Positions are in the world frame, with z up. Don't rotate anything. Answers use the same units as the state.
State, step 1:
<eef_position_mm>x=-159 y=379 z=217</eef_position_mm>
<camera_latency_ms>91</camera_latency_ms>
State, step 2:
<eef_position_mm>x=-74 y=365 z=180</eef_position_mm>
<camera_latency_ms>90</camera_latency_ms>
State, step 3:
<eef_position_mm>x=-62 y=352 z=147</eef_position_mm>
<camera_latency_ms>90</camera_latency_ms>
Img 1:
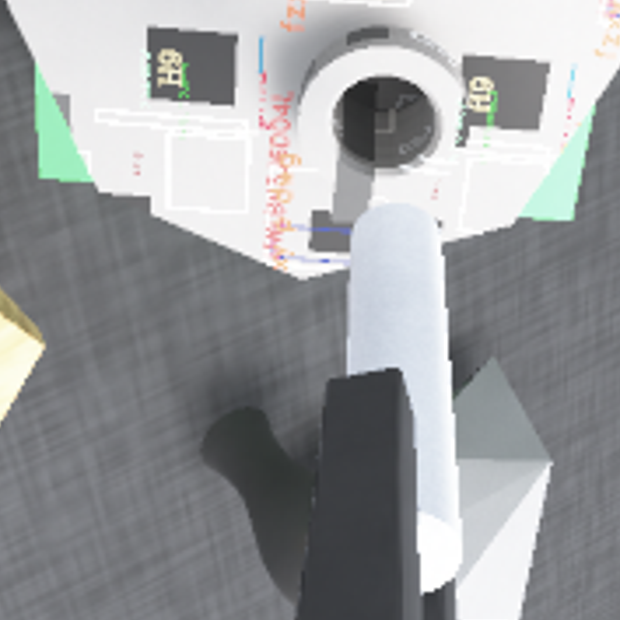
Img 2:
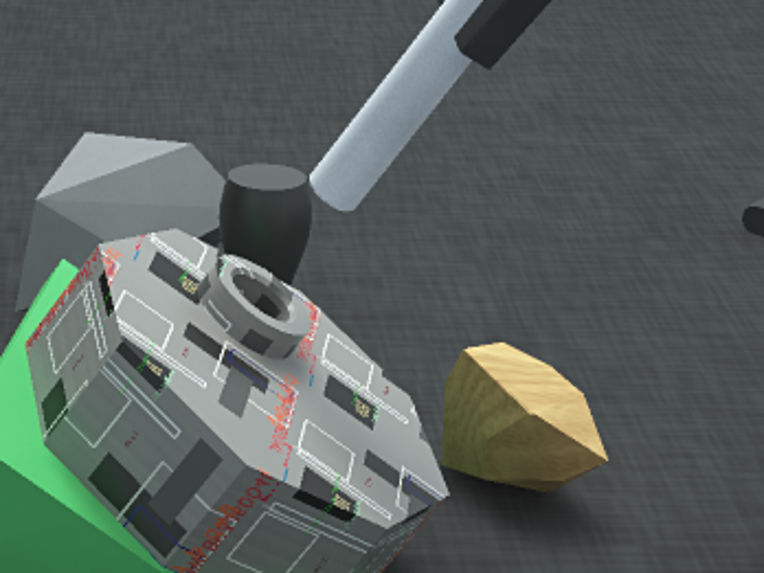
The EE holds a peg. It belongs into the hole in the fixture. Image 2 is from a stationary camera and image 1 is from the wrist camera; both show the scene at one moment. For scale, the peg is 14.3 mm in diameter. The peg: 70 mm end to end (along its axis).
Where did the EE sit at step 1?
x=-159 y=379 z=217

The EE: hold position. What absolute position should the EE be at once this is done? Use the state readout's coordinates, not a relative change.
x=-62 y=352 z=147
